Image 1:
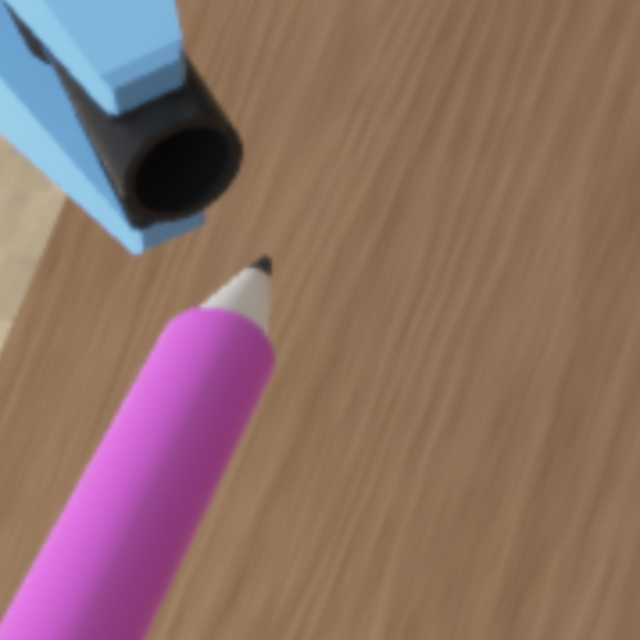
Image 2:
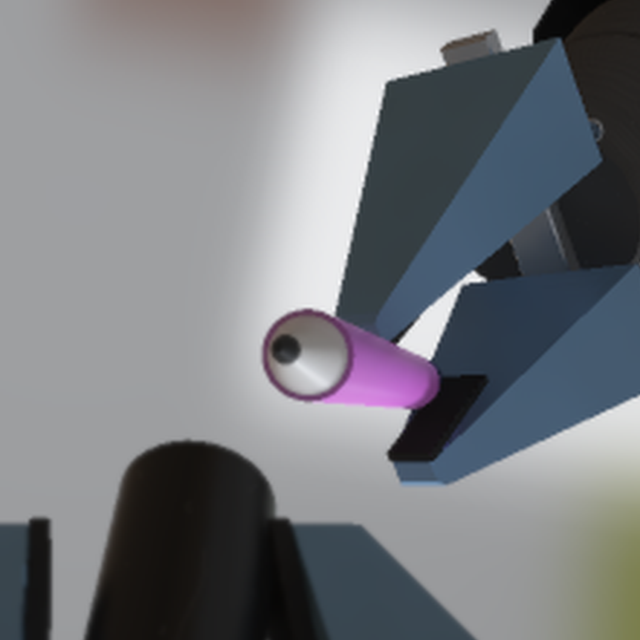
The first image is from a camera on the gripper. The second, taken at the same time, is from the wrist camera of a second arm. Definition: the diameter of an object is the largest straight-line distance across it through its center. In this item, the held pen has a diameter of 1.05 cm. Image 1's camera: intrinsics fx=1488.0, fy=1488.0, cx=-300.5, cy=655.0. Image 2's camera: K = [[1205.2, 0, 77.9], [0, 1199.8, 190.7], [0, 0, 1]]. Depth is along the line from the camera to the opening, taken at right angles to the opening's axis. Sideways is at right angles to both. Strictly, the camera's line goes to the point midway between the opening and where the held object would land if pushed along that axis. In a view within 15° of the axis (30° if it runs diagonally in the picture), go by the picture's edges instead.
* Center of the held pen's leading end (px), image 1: (265,260)
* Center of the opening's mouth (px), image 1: (182,171)
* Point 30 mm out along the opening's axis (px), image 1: (286,346)
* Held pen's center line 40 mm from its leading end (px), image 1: (127,527)
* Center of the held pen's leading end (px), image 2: (277,347)
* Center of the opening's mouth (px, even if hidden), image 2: (196,503)
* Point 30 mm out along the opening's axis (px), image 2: (223,317)
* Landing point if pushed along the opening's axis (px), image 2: (266,502)
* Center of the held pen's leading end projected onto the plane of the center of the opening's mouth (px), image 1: (183,125)
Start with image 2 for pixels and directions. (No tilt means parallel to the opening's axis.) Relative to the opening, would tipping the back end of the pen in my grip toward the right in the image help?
No
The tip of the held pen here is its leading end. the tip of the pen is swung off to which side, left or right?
left
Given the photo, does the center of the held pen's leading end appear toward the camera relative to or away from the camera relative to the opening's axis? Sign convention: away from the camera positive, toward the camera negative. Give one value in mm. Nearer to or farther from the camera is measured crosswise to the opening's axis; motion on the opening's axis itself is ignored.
-1
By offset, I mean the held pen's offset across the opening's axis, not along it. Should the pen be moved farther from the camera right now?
Yes
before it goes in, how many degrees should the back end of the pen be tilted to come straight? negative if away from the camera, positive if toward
+35°
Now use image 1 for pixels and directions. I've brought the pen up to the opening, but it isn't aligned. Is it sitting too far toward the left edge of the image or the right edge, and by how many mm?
The right edge, 2 mm
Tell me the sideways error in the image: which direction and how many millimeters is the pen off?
Right, 2 mm
